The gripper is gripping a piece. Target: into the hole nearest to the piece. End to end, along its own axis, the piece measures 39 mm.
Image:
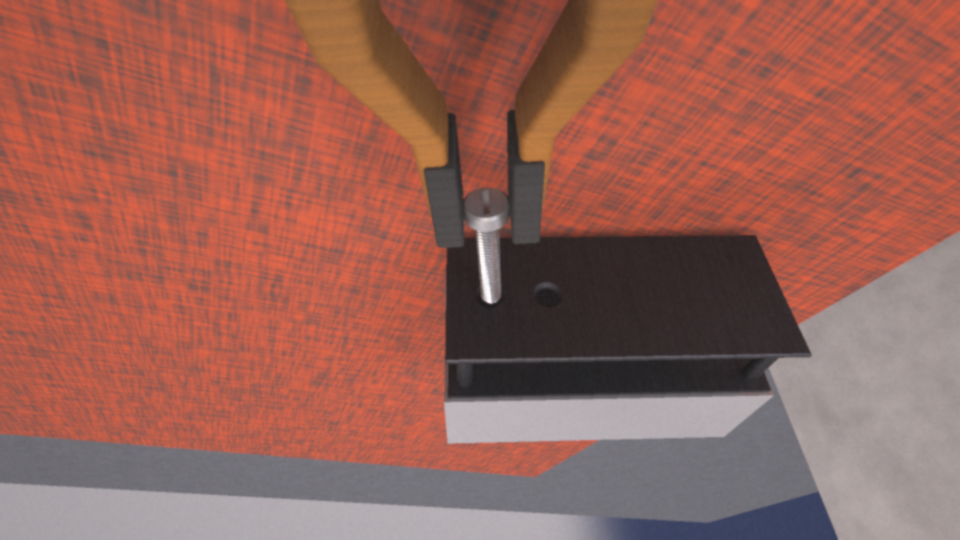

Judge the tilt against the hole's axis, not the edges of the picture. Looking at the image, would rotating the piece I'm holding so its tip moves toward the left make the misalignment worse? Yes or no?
No
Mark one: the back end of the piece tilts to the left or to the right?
left
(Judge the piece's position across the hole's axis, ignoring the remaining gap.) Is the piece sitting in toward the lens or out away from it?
in
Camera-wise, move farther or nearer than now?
Farther
